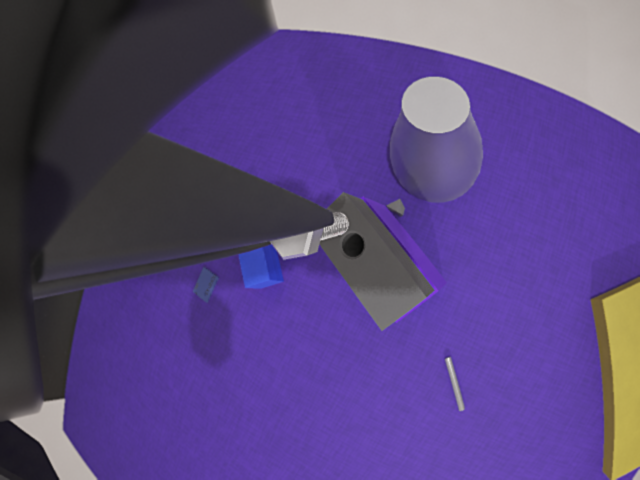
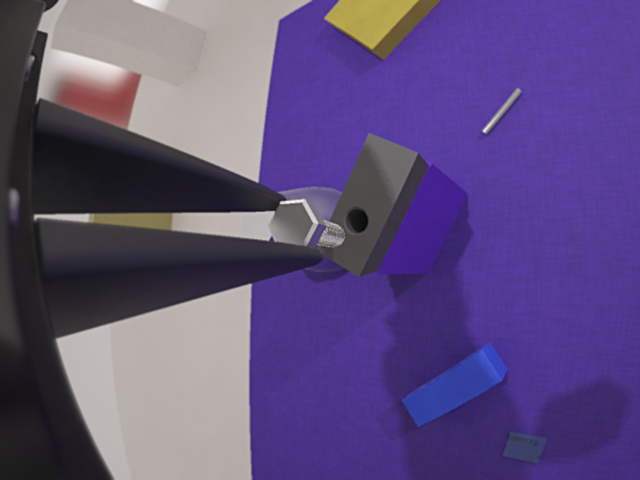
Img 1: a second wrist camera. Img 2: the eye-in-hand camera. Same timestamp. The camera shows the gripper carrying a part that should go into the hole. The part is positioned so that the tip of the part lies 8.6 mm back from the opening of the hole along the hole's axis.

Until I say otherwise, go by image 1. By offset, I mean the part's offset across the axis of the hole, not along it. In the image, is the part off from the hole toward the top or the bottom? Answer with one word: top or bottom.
top
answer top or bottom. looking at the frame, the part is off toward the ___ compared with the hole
top
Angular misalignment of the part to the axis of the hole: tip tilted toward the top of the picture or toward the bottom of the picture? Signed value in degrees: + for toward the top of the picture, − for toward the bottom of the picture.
9
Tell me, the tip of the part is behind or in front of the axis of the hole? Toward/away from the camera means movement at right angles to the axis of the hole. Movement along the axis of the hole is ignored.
behind
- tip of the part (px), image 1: (338, 223)
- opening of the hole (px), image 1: (352, 244)
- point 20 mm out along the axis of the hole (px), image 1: (335, 244)
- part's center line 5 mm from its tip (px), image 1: (334, 224)
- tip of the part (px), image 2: (334, 236)
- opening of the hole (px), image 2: (356, 221)
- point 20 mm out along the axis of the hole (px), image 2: (338, 219)
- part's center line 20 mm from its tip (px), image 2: (319, 232)
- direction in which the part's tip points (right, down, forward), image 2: [0.38, 0.08, 0.92]
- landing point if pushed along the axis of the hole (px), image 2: (341, 235)
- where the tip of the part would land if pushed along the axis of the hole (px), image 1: (345, 224)
